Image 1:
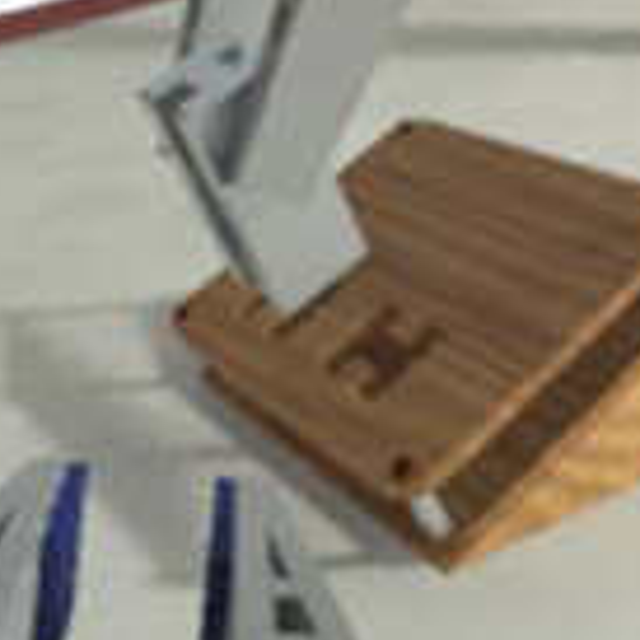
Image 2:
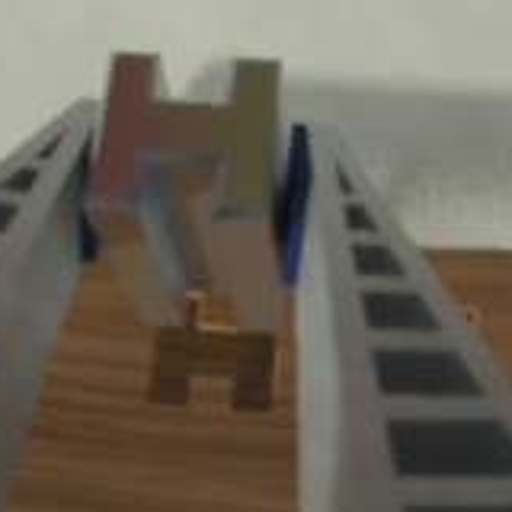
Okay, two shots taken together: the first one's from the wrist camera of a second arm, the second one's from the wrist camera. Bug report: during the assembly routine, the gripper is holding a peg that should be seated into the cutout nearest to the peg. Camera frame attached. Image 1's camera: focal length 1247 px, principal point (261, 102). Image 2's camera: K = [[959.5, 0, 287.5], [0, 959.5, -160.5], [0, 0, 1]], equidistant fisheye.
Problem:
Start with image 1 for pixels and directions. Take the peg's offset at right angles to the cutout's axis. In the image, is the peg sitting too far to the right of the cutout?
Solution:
No
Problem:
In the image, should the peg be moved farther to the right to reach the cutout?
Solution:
Yes
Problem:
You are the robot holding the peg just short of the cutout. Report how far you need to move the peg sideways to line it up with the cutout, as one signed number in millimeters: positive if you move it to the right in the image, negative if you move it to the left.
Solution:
+5.7 mm
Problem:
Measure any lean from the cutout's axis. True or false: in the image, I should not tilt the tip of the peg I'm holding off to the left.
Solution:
True
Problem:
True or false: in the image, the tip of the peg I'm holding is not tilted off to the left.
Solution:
False
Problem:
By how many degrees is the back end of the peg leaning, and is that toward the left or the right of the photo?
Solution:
3.5°, toward the right.
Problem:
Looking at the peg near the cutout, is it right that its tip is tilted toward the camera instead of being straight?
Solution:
No
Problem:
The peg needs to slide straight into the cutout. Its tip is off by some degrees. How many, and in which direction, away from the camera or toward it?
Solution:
4.0 degrees, away from the camera.
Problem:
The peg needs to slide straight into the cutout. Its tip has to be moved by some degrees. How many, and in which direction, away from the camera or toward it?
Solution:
4.0 degrees, toward the camera.
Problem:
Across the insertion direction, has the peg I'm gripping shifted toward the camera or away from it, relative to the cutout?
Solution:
It has shifted toward the camera.
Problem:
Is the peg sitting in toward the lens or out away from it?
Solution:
in
